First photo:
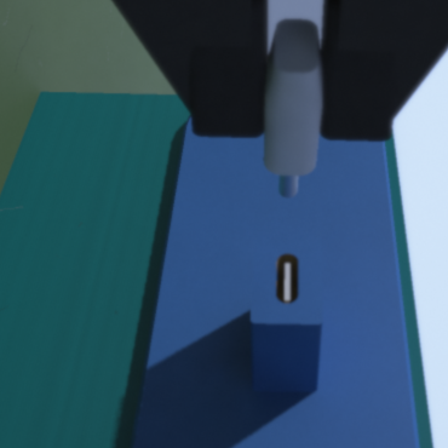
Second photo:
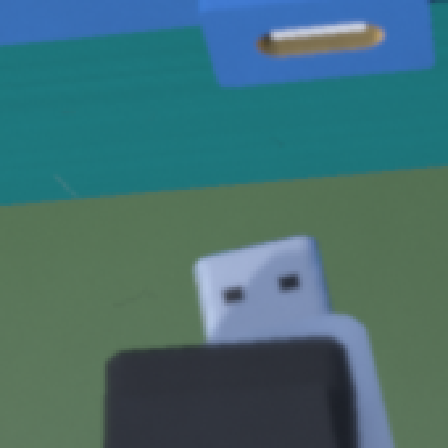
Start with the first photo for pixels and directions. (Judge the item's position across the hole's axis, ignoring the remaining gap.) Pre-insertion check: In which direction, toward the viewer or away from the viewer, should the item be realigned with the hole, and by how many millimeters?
Toward the viewer, 5 mm
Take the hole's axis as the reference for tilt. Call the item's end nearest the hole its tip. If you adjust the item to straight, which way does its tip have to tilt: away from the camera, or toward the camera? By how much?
Toward the camera, 8.8 degrees
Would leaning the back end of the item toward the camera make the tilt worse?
Yes
